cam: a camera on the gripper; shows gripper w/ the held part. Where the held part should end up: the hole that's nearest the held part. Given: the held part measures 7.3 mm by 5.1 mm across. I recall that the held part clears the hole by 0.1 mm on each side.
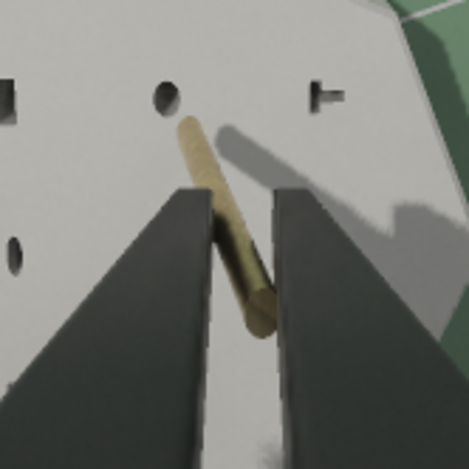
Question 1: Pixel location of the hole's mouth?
[167, 99]
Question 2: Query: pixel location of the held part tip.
[189, 134]
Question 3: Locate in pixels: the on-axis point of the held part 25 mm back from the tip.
[208, 180]
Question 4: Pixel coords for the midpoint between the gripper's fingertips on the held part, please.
[242, 214]
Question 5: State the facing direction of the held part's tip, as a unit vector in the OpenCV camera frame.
[-0.17, -0.33, 0.93]
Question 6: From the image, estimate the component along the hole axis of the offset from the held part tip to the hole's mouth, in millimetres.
18
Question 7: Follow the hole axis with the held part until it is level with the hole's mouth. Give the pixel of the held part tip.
[187, 107]
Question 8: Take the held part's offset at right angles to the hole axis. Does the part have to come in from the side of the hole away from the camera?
Yes
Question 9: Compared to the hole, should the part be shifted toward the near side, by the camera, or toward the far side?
Toward the near side, 2 mm.
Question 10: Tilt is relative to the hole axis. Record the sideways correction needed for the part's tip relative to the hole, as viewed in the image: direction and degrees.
Right, 6°
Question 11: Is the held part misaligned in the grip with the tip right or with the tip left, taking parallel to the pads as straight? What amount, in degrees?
10° left
